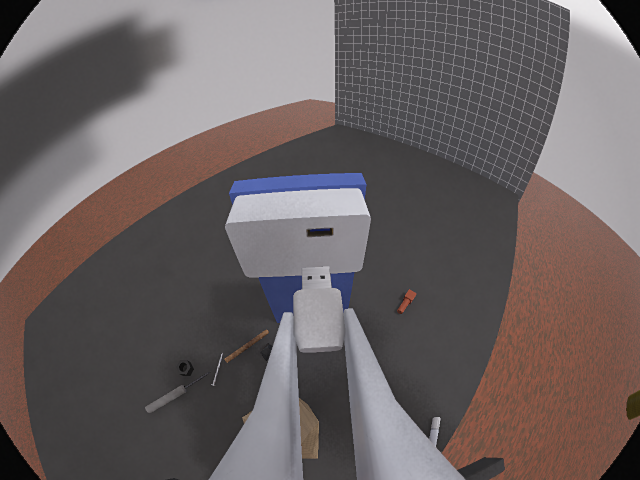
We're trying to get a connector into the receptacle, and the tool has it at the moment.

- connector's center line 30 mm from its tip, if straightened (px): [319, 334]
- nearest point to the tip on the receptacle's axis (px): [322, 264]
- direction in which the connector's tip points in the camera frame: [-0.06, -0.71, 0.70]

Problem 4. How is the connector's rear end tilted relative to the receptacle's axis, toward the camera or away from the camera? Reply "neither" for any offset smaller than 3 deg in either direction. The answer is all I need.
neither
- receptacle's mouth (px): [320, 232]
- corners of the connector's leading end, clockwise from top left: [301, 267], [329, 265], [329, 272], [302, 273]
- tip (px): [315, 269]

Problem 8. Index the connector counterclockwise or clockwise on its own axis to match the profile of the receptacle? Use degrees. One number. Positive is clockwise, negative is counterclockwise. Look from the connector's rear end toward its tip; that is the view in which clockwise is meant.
0

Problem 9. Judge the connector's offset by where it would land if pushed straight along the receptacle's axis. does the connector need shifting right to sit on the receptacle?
yes

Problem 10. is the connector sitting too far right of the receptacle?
no

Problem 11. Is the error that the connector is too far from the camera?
Yes

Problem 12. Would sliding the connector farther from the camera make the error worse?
Yes
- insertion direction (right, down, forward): [-0.06, -0.71, 0.70]
